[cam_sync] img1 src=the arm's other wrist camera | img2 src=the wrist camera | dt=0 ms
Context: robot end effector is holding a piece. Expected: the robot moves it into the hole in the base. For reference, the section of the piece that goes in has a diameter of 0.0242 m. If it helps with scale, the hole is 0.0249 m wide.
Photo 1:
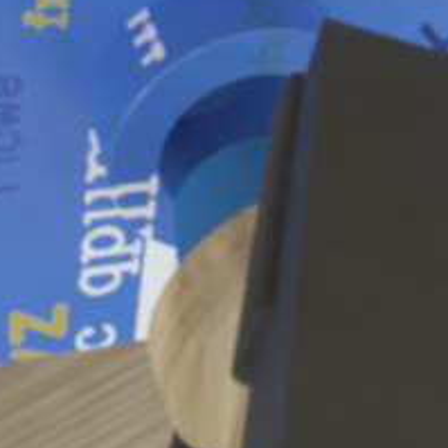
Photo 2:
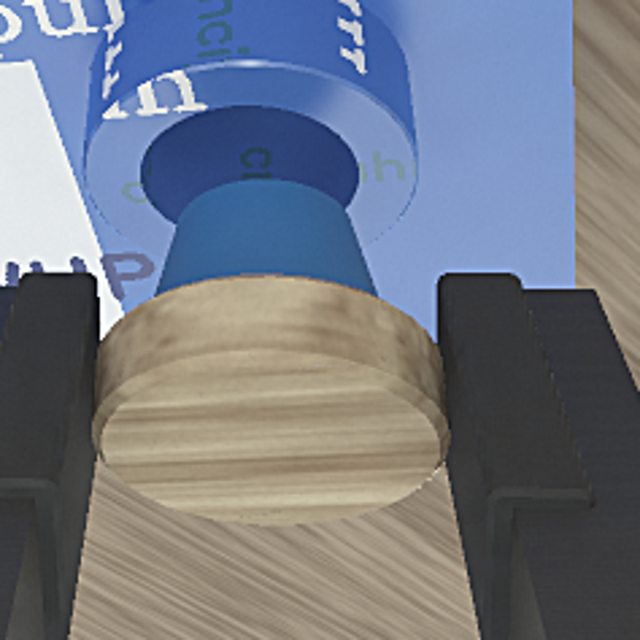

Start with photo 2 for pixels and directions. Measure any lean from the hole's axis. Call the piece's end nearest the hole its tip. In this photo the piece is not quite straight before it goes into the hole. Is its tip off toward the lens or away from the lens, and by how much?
Toward the lens, 3°

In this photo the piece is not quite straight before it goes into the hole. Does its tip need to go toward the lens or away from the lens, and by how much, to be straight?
Away from the lens, 3°

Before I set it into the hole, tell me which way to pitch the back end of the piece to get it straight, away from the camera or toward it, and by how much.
Toward the camera by 3°

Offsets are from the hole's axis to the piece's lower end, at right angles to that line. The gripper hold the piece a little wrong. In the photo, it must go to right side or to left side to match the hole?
Left side

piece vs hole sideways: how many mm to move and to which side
1.6 mm, left

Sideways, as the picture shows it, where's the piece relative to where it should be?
Too far right

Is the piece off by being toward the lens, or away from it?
Toward the lens, 4.6 mm.

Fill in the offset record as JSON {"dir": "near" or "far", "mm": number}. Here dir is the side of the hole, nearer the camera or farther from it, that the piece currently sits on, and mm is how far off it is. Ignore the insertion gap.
{"dir": "near", "mm": 4.6}
